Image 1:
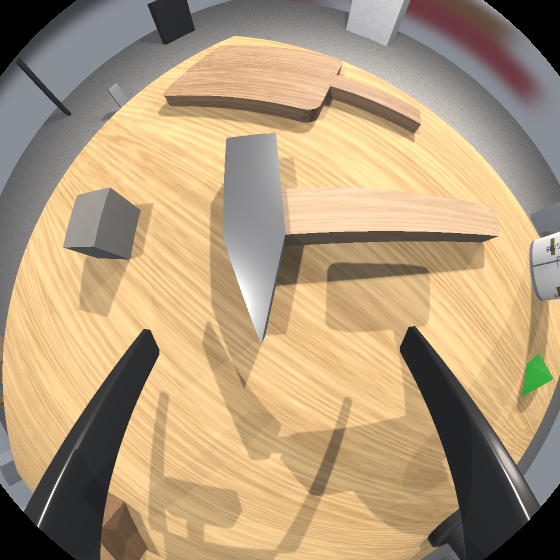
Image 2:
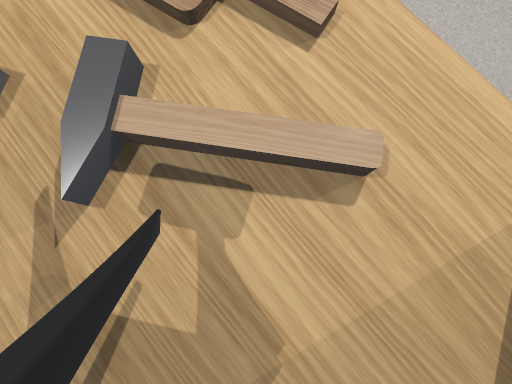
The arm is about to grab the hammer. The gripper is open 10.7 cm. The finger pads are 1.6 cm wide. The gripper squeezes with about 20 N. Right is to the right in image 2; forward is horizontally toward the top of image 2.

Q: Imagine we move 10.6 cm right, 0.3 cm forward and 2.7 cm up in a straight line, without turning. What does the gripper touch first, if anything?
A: Nothing
